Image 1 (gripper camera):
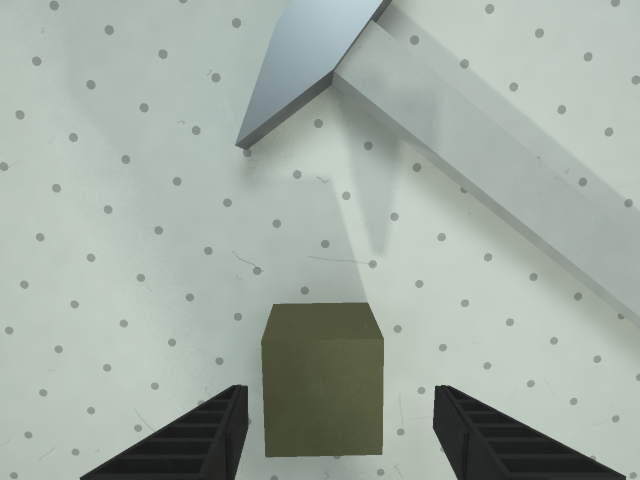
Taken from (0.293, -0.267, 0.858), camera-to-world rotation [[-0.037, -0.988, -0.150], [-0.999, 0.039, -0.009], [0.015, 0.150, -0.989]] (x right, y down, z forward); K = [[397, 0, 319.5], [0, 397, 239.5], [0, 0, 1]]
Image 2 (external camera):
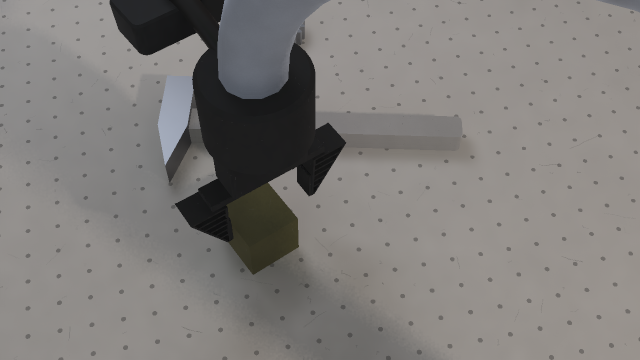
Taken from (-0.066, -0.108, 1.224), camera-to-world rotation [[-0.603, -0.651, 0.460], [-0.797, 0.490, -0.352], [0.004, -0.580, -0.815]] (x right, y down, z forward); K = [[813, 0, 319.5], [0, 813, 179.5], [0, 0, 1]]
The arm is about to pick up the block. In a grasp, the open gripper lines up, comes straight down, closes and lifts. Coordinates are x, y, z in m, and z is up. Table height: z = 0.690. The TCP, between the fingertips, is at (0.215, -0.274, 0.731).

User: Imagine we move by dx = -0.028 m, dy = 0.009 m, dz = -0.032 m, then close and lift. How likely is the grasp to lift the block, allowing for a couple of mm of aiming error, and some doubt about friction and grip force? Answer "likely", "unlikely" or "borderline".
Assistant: unlikely

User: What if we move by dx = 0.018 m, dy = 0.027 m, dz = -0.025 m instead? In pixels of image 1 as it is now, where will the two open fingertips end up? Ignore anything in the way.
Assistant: (188, 331) and (348, 331)

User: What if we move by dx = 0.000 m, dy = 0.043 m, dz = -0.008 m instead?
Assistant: (132, 399) and (308, 399)

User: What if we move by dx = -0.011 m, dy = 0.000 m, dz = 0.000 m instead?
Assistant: (250, 434) and (433, 434)

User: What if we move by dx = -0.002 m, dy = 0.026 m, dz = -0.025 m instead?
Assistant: (195, 378) and (352, 379)
